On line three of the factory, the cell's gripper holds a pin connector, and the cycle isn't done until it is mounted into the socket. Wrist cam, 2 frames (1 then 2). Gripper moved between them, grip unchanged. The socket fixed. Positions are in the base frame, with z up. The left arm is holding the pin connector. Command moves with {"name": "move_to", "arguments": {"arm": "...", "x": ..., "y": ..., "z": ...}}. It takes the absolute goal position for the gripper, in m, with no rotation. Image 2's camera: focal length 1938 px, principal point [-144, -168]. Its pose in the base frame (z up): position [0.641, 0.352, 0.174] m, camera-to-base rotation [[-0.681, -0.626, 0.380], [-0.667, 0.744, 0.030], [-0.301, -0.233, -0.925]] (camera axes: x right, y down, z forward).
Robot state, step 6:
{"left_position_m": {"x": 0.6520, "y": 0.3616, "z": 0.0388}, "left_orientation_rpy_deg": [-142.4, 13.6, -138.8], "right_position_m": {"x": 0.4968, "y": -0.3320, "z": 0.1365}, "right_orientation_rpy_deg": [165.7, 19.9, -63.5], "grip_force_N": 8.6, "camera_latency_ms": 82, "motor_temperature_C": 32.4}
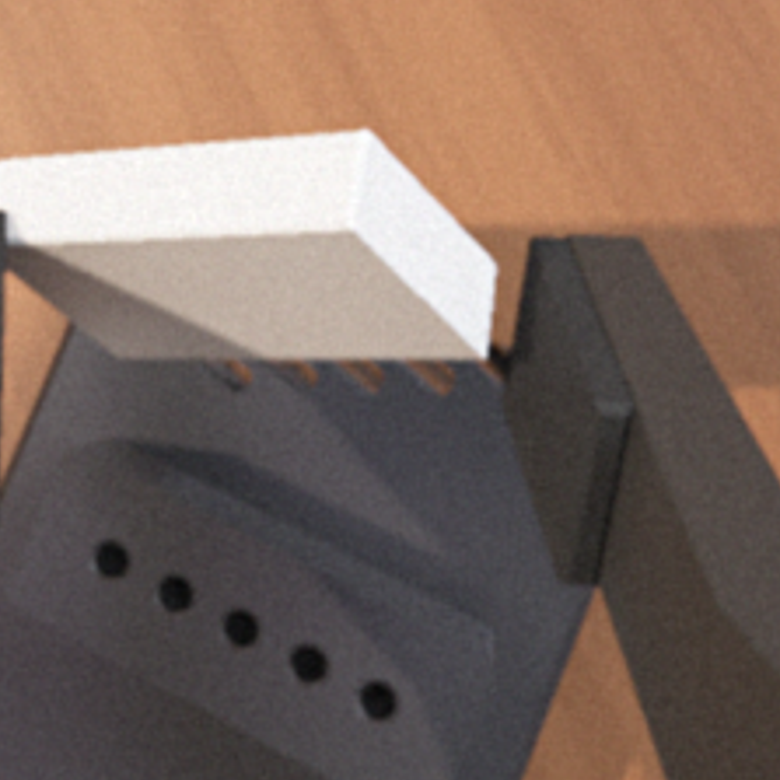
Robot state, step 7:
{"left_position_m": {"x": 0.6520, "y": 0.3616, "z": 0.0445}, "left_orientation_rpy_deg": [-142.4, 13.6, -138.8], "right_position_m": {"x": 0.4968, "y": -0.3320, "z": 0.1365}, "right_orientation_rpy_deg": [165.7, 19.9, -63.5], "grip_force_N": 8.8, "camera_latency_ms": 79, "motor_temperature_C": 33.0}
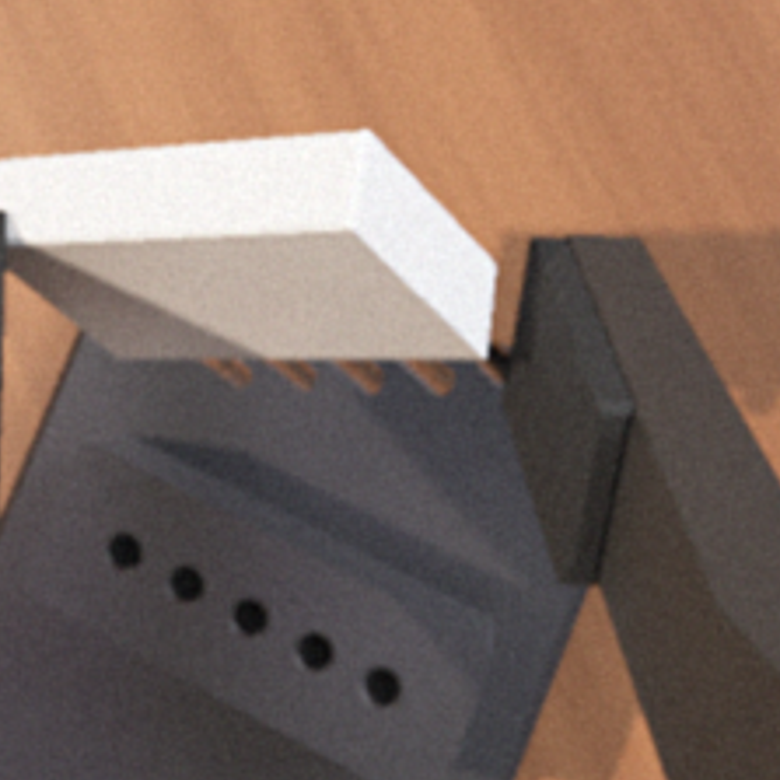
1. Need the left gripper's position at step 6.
{"x": 0.6520, "y": 0.3616, "z": 0.0388}
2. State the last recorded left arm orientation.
[-142.4, 13.6, -138.8]
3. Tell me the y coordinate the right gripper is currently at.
-0.3320
